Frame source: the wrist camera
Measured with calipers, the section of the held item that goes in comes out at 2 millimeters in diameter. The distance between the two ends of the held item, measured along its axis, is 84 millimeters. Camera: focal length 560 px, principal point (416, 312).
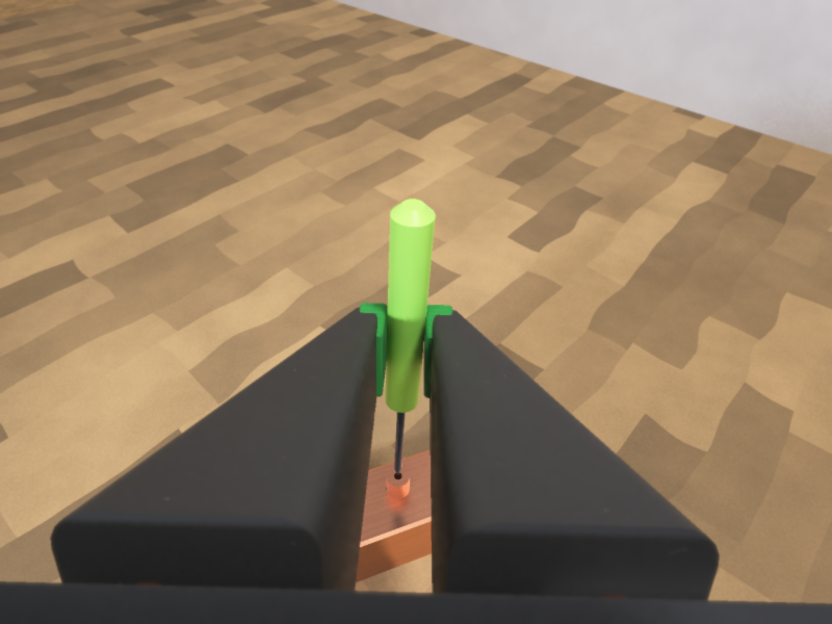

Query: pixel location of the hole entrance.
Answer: (398, 475)

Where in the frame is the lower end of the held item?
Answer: (397, 474)

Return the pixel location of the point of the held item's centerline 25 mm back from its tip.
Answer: (400, 416)

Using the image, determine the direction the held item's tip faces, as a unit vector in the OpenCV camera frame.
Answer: [-0.05, 0.75, 0.65]

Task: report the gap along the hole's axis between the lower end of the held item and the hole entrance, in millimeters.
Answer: 4.4

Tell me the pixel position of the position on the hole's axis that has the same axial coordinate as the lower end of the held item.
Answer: (398, 467)

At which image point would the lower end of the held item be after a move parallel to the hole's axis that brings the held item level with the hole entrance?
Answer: (397, 482)

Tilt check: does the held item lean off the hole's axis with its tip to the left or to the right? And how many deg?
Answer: 2.1° left

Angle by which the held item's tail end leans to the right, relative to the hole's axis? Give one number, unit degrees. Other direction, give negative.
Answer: 2.1

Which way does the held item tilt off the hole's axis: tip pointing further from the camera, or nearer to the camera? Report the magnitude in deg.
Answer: 2.9° nearer

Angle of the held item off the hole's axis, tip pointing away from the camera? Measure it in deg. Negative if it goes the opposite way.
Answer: -2.9

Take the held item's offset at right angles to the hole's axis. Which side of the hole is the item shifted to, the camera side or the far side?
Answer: The camera side, 2.0 mm.

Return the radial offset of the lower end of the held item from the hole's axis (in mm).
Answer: 2.0
